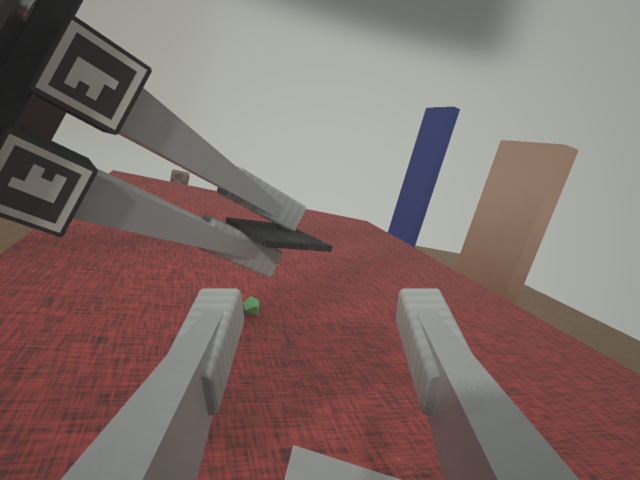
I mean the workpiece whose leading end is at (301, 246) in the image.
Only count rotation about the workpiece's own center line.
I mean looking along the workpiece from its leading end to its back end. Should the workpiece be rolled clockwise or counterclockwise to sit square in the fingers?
clockwise
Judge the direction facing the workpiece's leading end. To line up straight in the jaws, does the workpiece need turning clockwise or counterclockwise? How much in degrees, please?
18 degrees clockwise
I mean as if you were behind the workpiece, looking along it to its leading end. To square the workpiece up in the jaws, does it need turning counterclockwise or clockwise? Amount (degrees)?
18 degrees counterclockwise
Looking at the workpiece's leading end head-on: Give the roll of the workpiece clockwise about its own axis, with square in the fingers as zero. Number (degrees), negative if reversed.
-18
